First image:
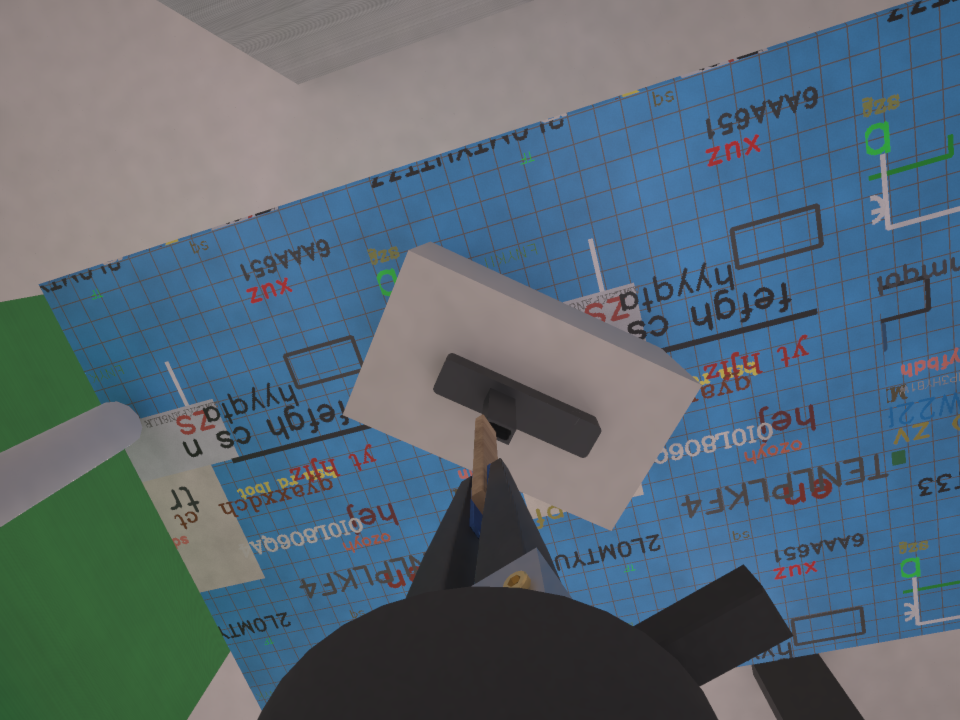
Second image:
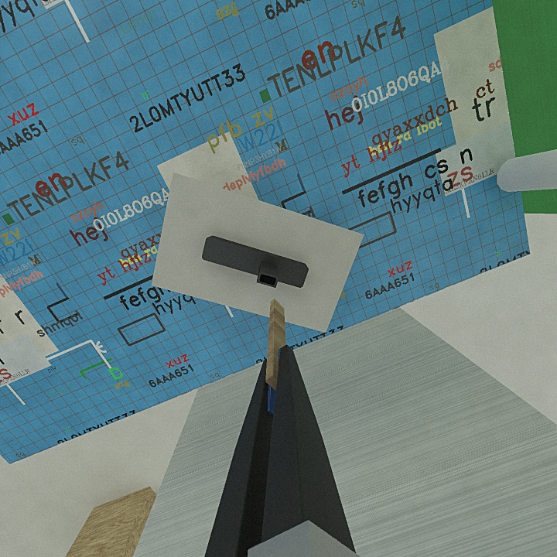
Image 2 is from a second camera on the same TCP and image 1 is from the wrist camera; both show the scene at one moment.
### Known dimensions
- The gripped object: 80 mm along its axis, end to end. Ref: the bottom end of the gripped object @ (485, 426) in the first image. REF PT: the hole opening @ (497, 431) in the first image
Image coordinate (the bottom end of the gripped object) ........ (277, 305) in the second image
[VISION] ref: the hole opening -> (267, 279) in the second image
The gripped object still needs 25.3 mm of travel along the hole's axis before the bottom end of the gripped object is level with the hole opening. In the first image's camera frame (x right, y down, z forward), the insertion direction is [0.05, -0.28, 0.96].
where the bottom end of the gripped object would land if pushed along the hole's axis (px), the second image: (276, 294)
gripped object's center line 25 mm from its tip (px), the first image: (485, 445)
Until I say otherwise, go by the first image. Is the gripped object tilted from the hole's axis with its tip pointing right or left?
left
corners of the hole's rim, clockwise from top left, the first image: (488, 421), (512, 431), (506, 441), (483, 431)
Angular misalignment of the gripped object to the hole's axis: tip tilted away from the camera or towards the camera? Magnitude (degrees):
6 deg away
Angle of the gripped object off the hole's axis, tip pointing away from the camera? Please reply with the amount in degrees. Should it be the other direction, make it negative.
6
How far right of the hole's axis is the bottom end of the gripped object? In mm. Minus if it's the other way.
-6
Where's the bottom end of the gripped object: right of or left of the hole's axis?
left
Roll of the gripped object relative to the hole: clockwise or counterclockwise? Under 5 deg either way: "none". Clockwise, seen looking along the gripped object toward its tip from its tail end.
clockwise
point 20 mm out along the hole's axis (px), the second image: (267, 286)
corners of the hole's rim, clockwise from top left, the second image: (261, 274), (276, 278), (274, 285), (259, 281)
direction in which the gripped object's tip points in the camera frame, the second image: [-0.01, -0.37, 0.93]
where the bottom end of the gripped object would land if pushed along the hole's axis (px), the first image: (487, 406)
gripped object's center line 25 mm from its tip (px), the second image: (277, 322)
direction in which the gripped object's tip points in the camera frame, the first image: [0.01, -0.18, 0.98]
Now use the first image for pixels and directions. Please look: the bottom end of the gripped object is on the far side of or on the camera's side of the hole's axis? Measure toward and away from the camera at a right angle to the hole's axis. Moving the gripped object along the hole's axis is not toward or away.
camera's side
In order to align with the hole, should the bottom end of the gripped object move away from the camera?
yes
